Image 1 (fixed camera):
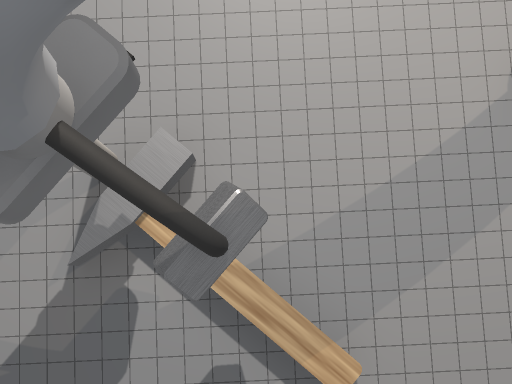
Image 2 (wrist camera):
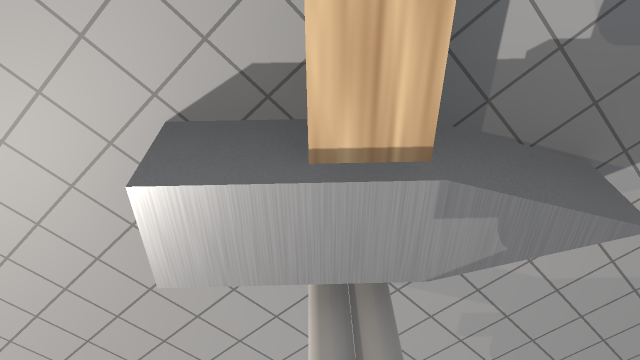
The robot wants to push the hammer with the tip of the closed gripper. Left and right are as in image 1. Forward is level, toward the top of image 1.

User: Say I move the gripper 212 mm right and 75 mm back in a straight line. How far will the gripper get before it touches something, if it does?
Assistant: About 15 mm
